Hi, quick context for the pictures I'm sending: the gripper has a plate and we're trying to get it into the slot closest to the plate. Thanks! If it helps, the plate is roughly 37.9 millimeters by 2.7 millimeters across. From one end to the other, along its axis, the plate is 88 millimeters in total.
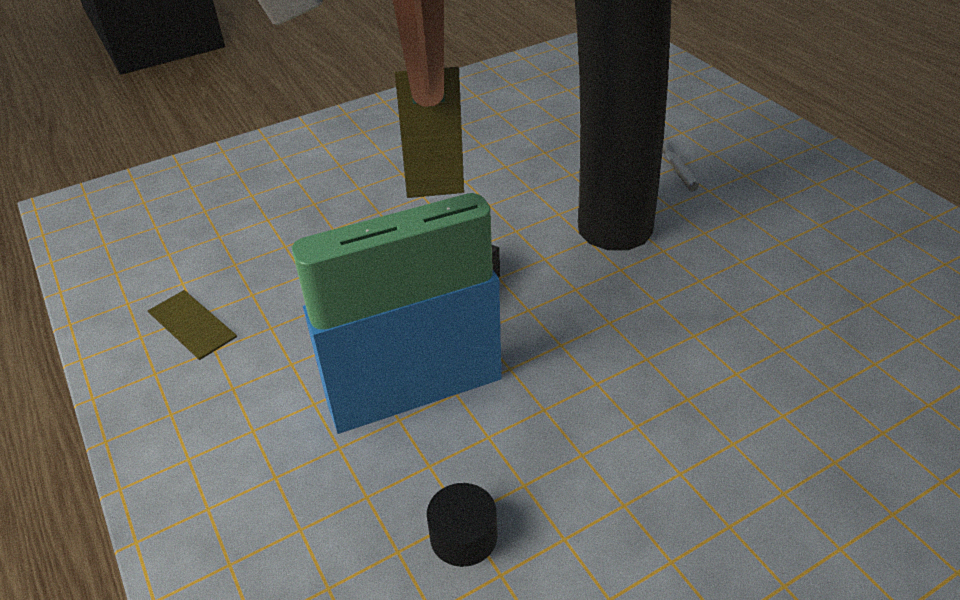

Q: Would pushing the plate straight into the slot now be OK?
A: No. Roll the plate 15.0° counterclockwise, as seen from its rear end. Move the plate 9.5 mm right and 4.1 mm away from the camera. Then guide it straight in.

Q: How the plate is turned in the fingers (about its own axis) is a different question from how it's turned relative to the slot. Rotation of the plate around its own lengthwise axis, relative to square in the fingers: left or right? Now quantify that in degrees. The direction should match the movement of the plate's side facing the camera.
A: 4.4° right

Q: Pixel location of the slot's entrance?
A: [451, 213]

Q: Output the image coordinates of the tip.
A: [435, 194]

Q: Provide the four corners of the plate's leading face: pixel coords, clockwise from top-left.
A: [406, 196], [463, 191], [464, 193], [406, 198]

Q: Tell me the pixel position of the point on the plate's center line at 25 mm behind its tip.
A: [433, 161]

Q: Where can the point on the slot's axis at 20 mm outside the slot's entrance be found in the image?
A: [449, 188]

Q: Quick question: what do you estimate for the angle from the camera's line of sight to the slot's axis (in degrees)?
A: 53.3

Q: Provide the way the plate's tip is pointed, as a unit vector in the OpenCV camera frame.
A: [0.02, 0.75, 0.66]

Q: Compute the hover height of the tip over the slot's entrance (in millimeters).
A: 18.9

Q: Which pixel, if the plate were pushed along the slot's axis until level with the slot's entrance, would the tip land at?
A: [437, 217]
